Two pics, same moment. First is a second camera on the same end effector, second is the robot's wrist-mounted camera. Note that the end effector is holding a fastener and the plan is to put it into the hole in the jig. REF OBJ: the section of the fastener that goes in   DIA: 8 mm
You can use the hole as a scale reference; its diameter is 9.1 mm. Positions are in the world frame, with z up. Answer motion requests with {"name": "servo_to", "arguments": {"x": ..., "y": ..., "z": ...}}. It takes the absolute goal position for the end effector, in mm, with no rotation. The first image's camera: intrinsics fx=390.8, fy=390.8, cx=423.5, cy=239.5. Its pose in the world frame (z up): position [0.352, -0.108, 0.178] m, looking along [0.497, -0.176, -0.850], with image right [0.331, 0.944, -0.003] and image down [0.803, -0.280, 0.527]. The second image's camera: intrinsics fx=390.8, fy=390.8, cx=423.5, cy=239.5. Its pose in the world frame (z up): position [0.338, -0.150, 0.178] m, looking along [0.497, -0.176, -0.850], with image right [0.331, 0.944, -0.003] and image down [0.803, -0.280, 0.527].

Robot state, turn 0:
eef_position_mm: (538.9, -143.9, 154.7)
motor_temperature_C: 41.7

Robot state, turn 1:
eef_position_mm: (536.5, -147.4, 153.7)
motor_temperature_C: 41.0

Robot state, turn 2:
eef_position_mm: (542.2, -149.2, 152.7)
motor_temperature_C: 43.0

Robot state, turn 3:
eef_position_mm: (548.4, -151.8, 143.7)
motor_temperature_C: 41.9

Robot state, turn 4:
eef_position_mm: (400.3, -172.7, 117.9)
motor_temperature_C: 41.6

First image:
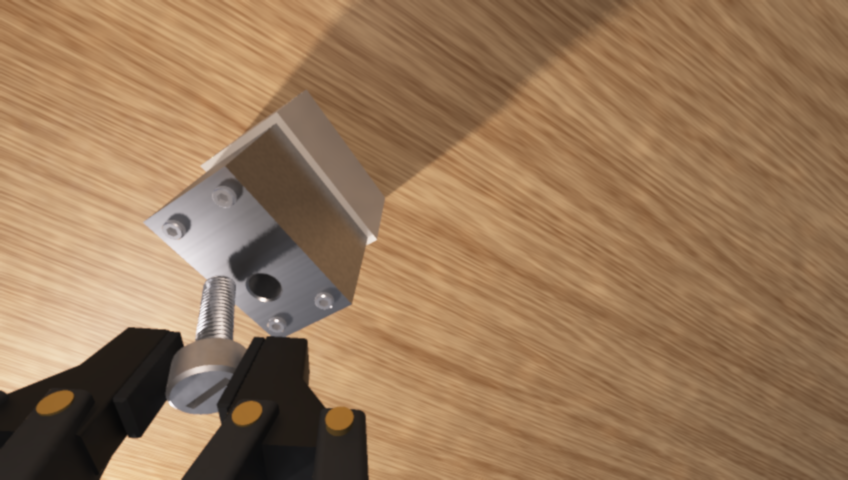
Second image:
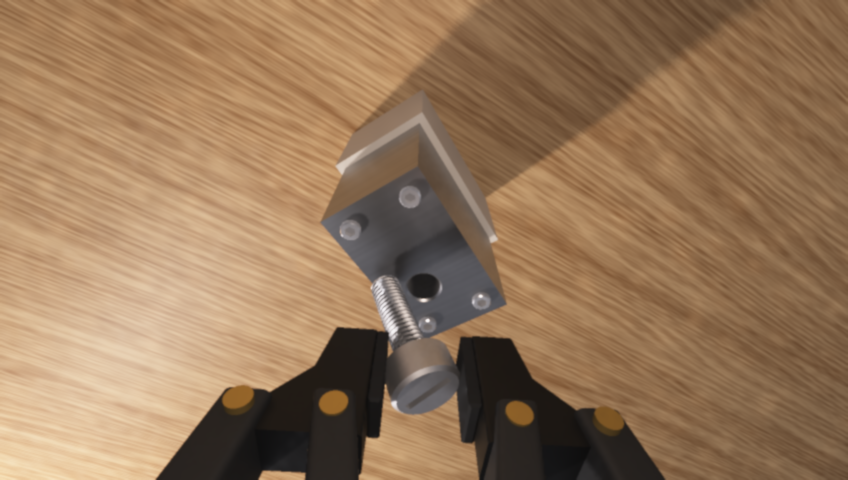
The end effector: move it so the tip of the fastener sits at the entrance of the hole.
{"name": "servo_to", "arguments": {"x": 406.3, "y": -163.7, "z": 115.2}}
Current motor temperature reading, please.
41.6 C
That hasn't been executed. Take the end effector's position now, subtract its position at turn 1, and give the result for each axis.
(-136.2, -25.3, -35.8)
